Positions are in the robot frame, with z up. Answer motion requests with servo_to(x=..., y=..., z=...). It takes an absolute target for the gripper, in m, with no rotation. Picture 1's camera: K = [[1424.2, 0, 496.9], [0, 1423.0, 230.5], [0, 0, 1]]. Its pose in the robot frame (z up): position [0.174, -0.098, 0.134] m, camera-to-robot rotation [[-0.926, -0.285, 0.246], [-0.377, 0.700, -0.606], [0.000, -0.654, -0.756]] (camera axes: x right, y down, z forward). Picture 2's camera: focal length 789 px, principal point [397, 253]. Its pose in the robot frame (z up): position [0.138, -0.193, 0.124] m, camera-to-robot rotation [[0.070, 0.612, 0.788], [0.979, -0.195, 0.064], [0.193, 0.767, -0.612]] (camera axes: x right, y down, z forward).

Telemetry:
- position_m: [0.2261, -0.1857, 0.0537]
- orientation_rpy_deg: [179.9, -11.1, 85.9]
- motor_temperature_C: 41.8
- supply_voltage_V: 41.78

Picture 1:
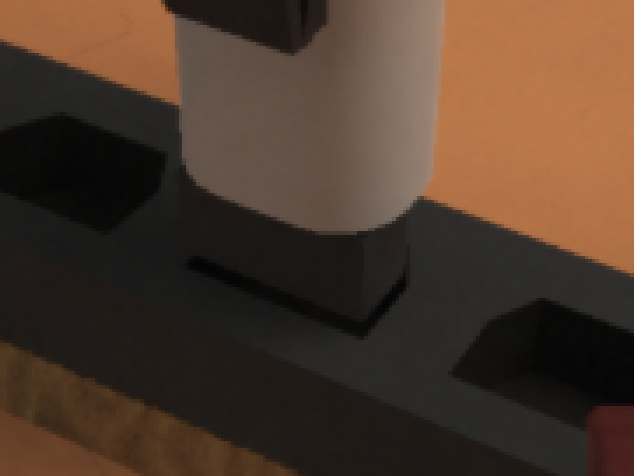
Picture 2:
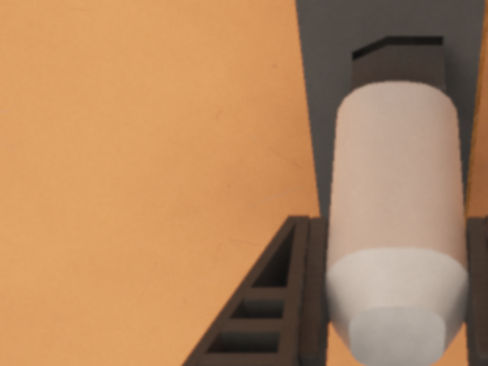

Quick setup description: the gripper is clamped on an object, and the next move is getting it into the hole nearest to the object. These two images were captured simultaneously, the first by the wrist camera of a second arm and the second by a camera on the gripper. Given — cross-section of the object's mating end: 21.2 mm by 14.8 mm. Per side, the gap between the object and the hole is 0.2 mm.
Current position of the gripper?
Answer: [0.2261, -0.1857, 0.0537]

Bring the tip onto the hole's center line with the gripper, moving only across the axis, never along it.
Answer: servo_to(x=0.2259, y=-0.1857, z=0.0537)
